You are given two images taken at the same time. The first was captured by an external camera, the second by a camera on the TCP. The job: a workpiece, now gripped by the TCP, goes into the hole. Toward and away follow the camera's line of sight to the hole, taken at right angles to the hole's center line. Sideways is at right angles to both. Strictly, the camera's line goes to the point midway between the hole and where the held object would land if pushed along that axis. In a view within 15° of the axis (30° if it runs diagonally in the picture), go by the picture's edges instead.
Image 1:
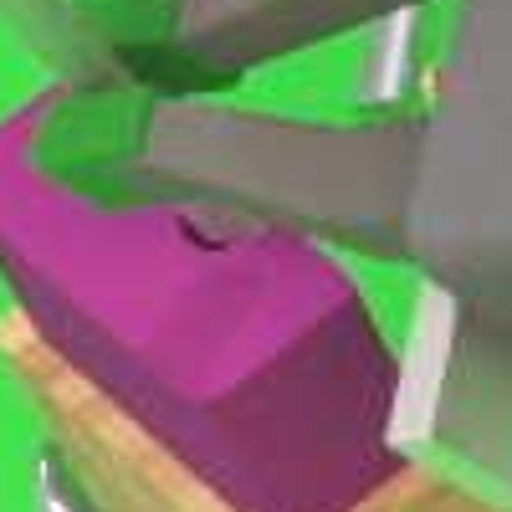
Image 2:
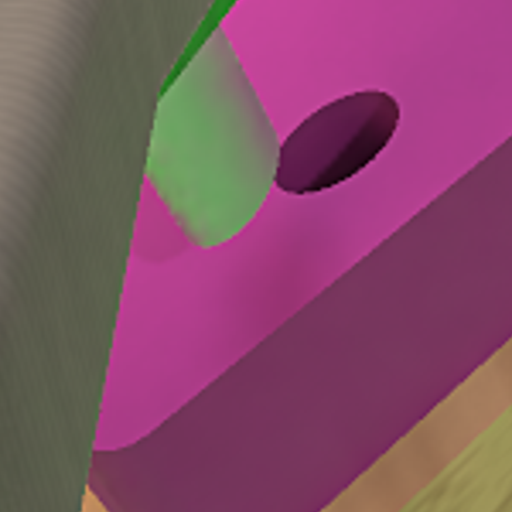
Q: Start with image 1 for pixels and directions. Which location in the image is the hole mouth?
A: (205, 228)

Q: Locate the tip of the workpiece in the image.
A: (233, 226)

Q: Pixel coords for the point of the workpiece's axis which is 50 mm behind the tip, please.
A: (57, 36)

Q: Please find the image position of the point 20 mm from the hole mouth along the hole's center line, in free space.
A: (154, 135)

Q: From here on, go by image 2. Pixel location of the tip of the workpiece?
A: (233, 184)

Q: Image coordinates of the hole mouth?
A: (336, 141)

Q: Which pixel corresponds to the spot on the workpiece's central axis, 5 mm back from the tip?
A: (209, 143)

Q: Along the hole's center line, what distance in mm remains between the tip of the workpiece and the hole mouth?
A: 6.5 mm

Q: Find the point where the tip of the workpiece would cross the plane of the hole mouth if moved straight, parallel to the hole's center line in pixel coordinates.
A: (247, 226)

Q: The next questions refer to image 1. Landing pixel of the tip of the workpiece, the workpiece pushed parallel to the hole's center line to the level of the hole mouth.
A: (249, 255)

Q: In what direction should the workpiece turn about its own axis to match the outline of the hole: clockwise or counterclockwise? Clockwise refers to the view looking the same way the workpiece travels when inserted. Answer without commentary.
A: Clockwise

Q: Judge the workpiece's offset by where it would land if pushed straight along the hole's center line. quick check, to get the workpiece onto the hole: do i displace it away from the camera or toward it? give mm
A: away from the camera, 7.3 mm

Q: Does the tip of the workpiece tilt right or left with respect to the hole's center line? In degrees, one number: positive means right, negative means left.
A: +9

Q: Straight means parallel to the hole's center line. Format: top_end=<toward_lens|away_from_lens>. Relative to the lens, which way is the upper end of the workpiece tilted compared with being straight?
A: top_end=toward_lens

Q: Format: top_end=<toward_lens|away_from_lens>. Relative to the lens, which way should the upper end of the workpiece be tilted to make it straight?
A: top_end=away_from_lens
